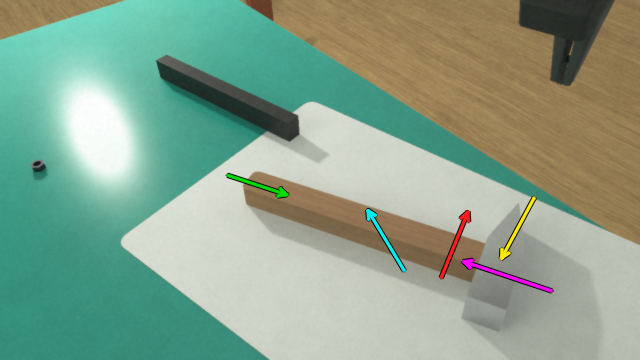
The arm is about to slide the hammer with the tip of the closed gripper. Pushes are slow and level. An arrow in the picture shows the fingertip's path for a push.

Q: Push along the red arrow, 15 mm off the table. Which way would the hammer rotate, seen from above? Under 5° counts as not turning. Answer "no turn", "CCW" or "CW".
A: CW
